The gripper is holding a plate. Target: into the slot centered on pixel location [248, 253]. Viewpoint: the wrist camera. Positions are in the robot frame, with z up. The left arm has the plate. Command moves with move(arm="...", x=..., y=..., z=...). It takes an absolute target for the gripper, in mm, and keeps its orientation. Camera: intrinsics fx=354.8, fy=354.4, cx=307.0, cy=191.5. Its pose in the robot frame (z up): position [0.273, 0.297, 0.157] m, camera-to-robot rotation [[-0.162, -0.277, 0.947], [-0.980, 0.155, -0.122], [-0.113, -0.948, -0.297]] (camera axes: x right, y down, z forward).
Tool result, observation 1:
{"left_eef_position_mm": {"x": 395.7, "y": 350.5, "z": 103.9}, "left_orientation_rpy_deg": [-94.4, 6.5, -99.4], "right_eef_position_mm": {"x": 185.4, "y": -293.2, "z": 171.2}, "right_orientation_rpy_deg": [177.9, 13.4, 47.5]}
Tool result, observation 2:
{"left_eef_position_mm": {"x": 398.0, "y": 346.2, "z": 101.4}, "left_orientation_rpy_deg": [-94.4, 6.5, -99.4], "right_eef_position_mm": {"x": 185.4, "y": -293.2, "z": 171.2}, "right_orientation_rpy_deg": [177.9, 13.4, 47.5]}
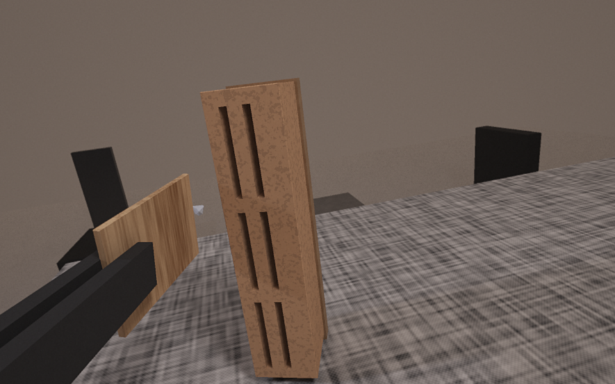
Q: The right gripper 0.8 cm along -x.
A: move(arm="right", x=177.4, y=-293.2, z=171.2)
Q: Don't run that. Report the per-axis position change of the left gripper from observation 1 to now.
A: {"x": 2.3, "y": -4.3, "z": -2.5}
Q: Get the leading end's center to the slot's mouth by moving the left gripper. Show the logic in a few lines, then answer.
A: Now at {"x": 398.0, "y": 346.2, "z": 101.4}
Move by {"x": -6.4, "y": -23.5, "z": -21.8}
x: 398.0 - 6.4 = 391.6
y: 346.2 - 23.5 = 322.7
z: 101.4 - 21.8 = 79.6
Final answer: move(arm="left", x=391.6, y=322.7, z=79.6)
